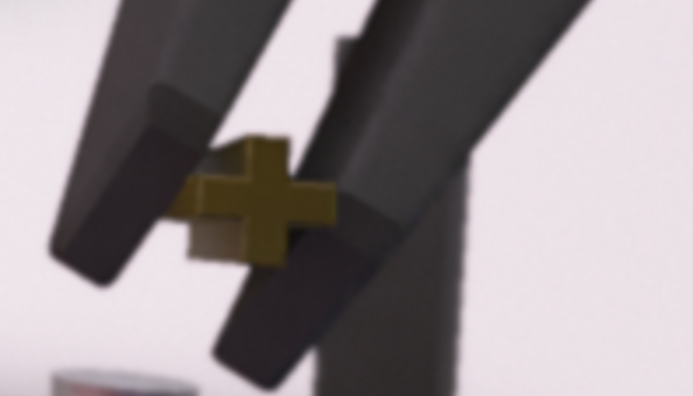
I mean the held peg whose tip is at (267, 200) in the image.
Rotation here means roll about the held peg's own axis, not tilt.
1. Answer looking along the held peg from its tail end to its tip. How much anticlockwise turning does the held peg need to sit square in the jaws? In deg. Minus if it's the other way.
+28.0

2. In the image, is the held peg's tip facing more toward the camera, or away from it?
toward
